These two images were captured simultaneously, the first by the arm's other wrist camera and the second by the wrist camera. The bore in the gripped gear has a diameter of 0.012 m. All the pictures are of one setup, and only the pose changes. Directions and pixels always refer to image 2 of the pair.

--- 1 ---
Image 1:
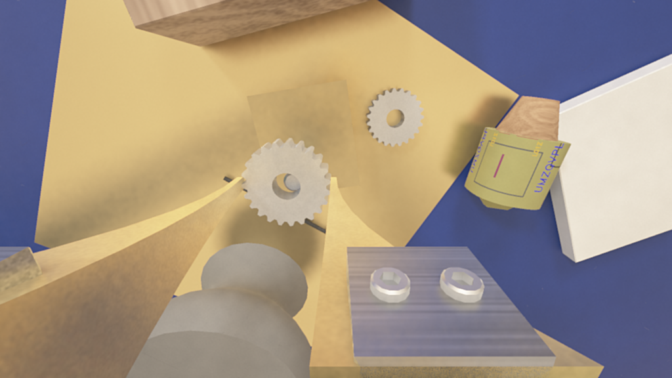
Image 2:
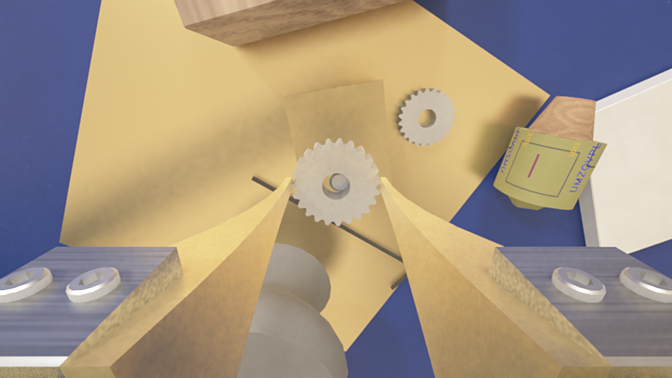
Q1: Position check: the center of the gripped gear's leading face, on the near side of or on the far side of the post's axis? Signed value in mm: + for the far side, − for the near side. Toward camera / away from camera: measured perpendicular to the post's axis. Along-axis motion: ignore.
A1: -1
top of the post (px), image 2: [339, 182]

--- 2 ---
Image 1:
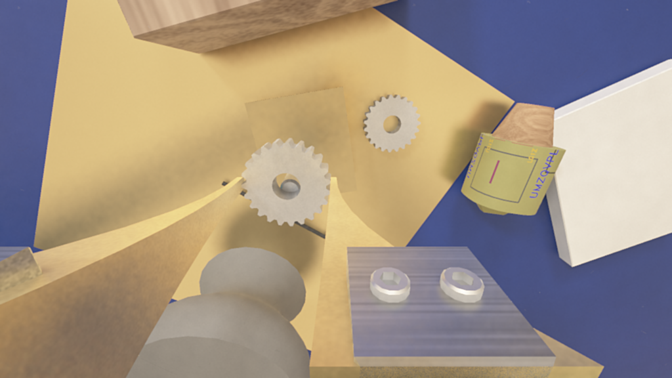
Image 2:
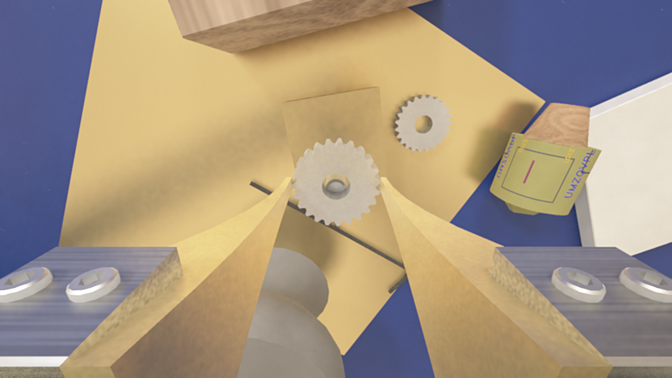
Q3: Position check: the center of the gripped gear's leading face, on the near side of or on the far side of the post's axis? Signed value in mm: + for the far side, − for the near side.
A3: -5
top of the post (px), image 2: [335, 189]
